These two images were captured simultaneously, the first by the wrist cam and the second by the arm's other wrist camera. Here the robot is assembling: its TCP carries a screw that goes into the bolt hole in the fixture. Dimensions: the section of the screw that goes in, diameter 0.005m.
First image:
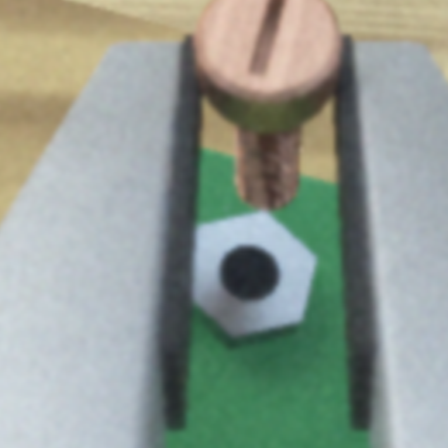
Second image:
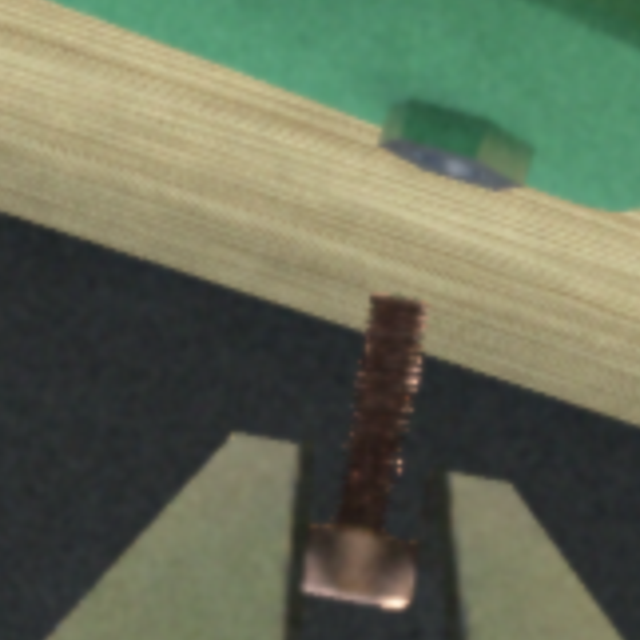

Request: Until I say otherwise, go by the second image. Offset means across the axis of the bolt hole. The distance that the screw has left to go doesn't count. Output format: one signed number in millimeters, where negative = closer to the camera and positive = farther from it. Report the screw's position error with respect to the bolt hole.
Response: 3

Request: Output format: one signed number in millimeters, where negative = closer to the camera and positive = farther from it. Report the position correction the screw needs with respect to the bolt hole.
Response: -3

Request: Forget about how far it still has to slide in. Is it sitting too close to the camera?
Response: No

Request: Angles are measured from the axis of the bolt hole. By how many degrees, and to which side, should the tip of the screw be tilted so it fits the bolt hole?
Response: 8° to the right

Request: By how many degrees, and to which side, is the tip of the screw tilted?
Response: 8° to the left
